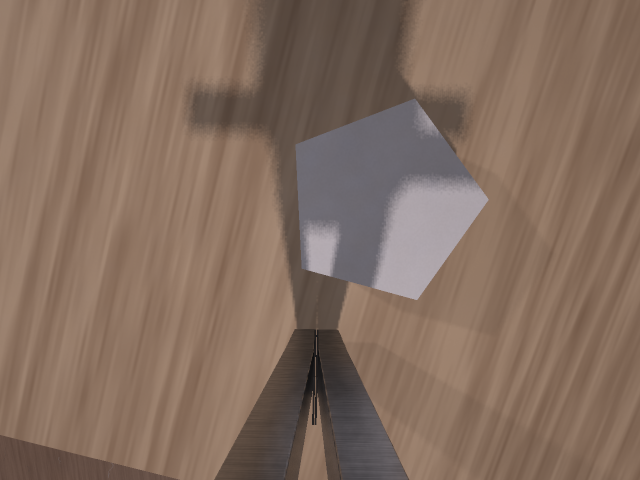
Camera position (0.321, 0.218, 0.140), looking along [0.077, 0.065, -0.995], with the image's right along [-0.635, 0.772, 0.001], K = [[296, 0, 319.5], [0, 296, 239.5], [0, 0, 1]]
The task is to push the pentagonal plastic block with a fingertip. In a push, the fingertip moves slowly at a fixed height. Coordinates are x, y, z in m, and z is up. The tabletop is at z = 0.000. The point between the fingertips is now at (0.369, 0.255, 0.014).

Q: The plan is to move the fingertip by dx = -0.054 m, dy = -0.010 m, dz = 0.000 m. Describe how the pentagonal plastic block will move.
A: It slides, and turns counterclockwise by about 15° (seen from above).

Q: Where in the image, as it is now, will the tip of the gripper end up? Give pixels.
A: (378, 239)

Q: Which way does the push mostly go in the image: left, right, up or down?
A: up
